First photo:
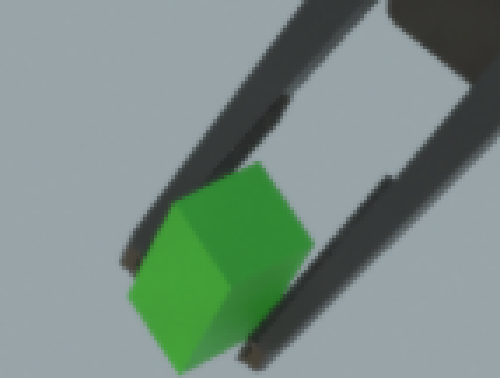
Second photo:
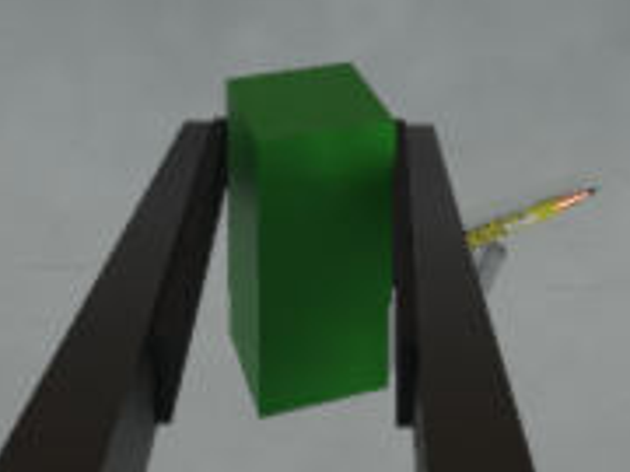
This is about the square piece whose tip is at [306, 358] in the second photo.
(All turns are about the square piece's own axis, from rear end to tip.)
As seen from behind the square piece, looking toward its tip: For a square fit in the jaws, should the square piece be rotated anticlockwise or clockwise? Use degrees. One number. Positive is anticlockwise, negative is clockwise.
-20
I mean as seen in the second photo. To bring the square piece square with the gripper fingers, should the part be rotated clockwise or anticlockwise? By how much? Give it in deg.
clockwise, 20°
